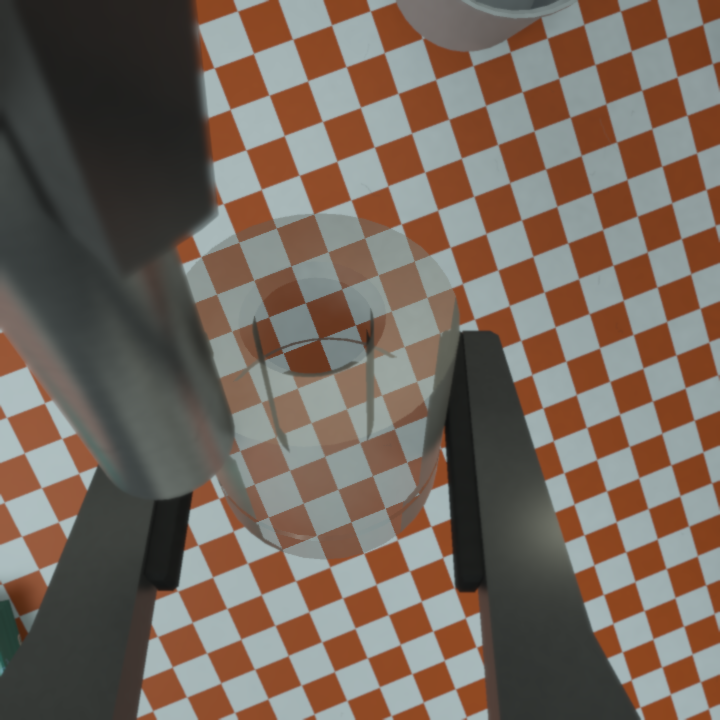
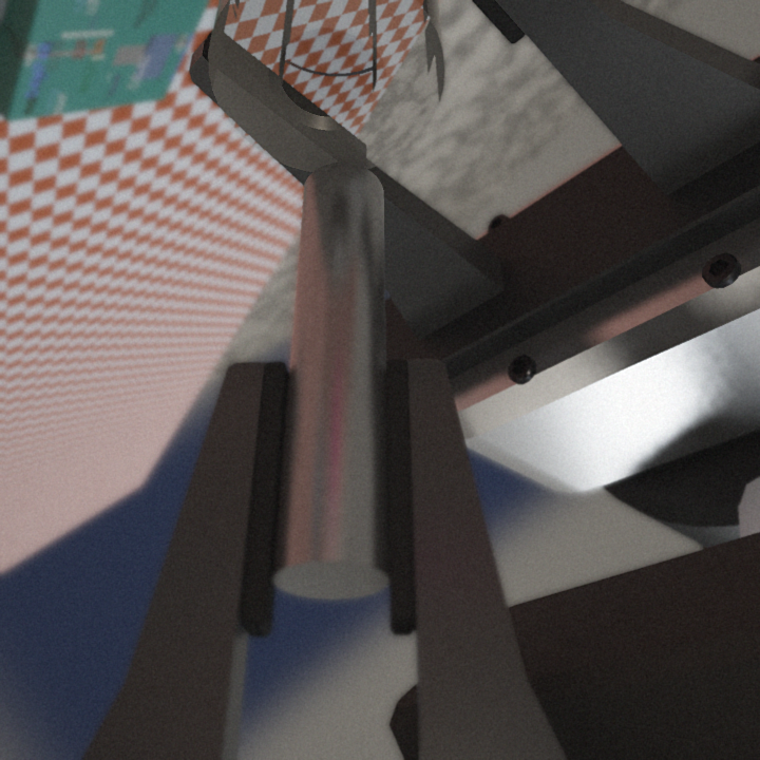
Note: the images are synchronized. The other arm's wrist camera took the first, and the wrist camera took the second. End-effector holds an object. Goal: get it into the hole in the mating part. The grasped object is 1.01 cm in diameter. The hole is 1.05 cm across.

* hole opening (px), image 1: [312, 315]
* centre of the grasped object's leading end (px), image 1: [167, 437]
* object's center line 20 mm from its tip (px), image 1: [74, 252]
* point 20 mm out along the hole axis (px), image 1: [288, 113]
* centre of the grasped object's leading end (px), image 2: [343, 195]
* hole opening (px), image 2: [327, 80]
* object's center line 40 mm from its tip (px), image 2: [334, 487]
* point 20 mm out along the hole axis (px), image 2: [320, 211]
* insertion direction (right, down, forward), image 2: [-0.01, -0.83, 0.56]
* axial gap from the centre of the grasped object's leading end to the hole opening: 0.2 mm
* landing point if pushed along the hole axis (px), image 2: [343, 194]
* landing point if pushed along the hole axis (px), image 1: [168, 438]

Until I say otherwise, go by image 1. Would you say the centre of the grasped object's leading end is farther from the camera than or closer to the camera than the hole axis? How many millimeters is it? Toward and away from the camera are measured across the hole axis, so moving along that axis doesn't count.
closer, 8.0 mm

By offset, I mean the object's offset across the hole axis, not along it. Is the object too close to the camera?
Yes.
